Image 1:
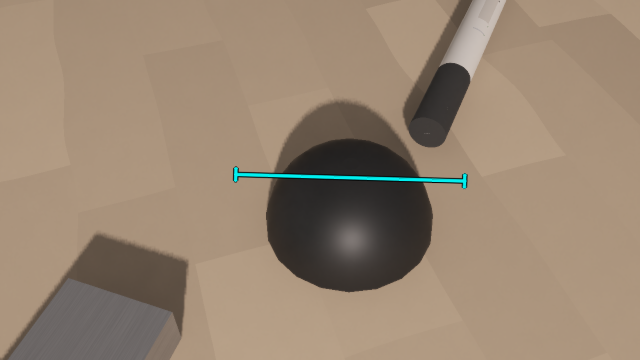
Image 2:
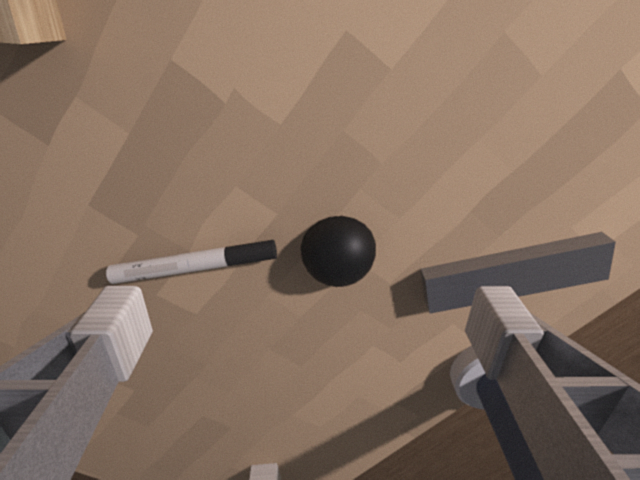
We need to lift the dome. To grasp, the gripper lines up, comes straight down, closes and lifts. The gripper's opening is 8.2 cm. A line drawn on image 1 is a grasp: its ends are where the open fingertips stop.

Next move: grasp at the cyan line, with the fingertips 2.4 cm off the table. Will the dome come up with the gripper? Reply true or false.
false
